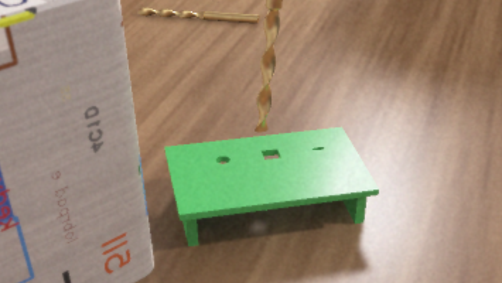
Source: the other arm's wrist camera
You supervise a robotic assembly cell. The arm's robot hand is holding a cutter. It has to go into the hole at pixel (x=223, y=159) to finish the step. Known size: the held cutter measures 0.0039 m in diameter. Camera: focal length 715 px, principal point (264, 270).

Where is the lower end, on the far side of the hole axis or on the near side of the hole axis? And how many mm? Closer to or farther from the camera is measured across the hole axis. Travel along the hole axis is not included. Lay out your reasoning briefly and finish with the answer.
Lower end at (261, 130), hole at (223, 159)
Gap along the axis ≈ 23.3 mm
Pushed straight in, it lands at (261, 202)
Its miss has a component of 43.4 px to the near side
Scale that way ≈ 1.9 px/mm
Offset = 43.4 / 1.9 = 22.8 mm
=> 22.8 mm to the near side
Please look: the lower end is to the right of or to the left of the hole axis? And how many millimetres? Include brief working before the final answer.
Lower end at (261, 130), hole at (223, 159)
Gap along the axis ≈ 23.3 mm
Pushed straight in, it lands at (261, 202)
Its miss has a component of 37.2 px right
Scale that way ≈ 3.38 px/mm
Offset = 37.2 / 3.38 = 11.0 mm
=> 11.0 mm right
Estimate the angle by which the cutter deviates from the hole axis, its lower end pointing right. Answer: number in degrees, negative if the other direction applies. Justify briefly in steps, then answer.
Lower end at (261, 130)
30 mm back along its center line: (272, 16)
If it were straight, that would be at (261, 17)
The difference has a component of 11.7 px right
At about 4.24 px/mm, that's 11.7 / 4.24 = 2.8 mm
Its tail end leans asin(2.8 / 30) = 5° that way, so its lower end points left
=> -5
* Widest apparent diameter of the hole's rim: 14 px
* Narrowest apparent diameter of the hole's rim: 8 px
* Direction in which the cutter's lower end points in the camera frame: [-0.09, 0.78, 0.62]
